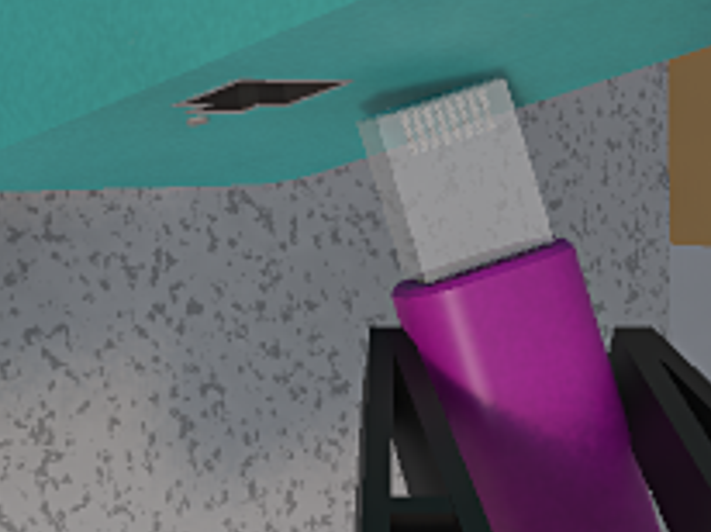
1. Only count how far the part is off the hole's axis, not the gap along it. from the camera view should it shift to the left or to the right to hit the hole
to the left
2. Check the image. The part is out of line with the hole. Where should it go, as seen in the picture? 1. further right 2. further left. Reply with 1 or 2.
2
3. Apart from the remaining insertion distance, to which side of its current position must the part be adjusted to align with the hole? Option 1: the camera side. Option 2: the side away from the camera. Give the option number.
1
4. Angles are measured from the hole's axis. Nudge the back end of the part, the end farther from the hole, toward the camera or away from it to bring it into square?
Toward the camera
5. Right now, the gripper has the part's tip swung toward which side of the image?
Left
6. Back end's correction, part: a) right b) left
b
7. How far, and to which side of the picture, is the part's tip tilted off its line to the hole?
7° to the left
